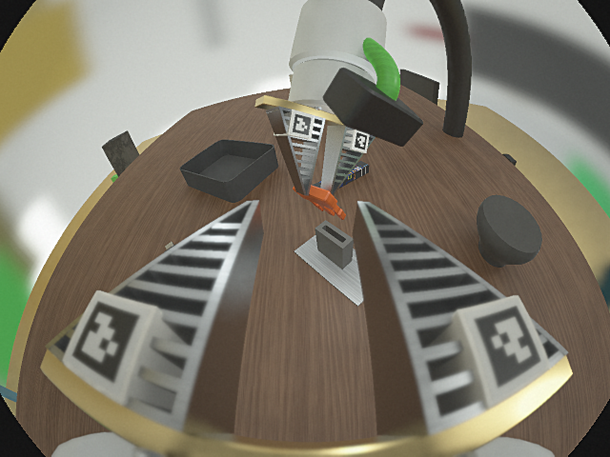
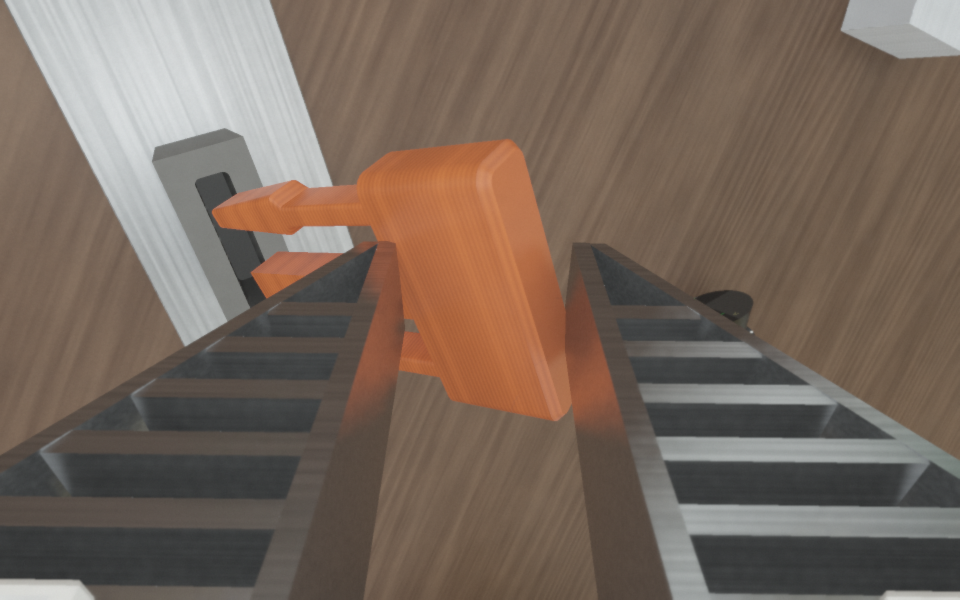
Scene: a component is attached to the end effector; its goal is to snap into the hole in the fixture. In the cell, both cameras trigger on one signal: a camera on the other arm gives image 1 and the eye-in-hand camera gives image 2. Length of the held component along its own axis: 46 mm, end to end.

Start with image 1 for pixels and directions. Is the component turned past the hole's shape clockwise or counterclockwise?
counterclockwise
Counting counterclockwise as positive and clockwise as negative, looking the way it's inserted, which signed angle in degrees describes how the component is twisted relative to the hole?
9°
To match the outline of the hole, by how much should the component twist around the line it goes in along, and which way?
Clockwise, 9°.
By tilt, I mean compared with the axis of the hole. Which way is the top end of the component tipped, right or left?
It's tipped left.
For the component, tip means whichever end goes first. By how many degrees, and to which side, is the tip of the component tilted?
21° to the right
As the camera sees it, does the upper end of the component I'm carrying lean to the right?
No
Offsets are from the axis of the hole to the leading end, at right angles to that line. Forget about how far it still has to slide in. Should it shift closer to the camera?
No
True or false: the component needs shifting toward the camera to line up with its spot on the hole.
False
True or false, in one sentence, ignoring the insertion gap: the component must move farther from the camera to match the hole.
True, it must move farther from the camera.
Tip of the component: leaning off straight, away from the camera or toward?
Away
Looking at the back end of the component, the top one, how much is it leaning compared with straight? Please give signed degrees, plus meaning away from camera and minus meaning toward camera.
-22°
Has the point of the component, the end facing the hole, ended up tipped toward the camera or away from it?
Away from it
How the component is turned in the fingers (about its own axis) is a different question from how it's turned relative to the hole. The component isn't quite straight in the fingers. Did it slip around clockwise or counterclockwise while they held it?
It slipped around counterclockwise, 33 degrees.
